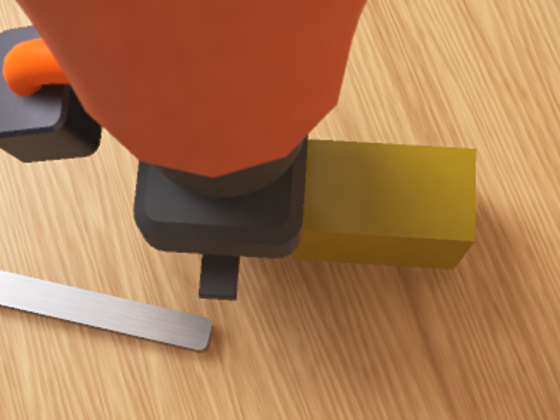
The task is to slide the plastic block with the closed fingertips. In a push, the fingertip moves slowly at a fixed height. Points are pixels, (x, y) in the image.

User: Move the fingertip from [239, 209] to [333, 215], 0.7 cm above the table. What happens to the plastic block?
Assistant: It slides along with almost no turn.
